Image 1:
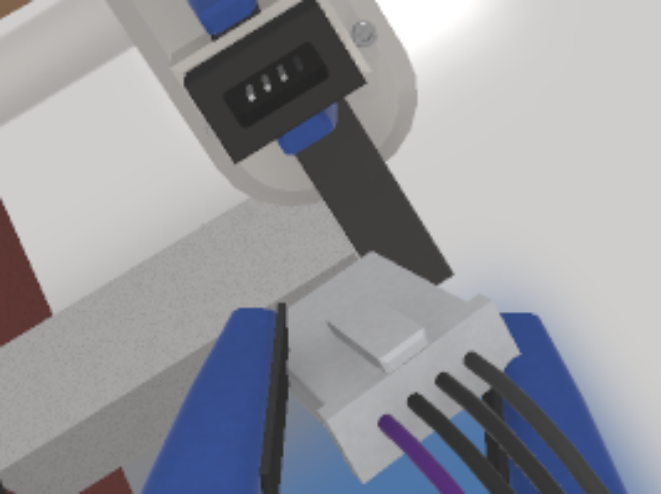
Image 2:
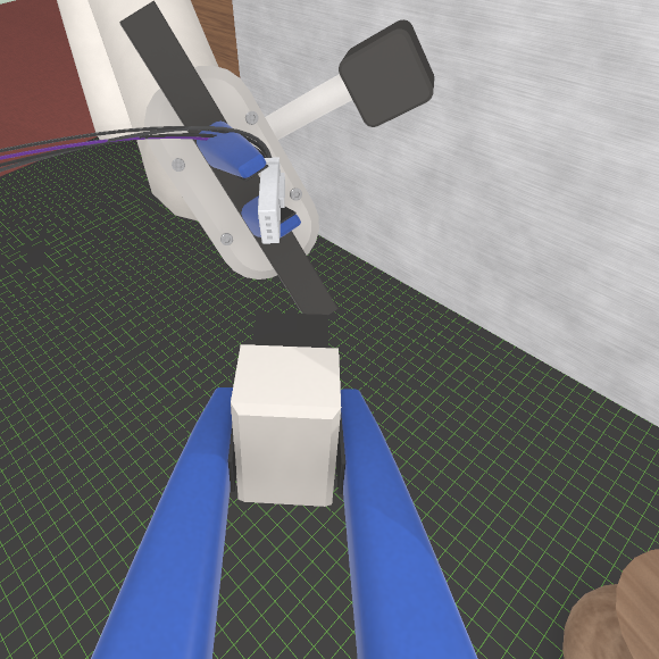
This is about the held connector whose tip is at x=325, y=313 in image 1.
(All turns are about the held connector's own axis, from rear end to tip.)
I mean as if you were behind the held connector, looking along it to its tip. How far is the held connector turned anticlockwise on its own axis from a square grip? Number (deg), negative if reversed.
30

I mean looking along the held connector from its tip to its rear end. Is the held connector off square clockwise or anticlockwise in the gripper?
Clockwise

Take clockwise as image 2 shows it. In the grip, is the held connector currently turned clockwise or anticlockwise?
Clockwise
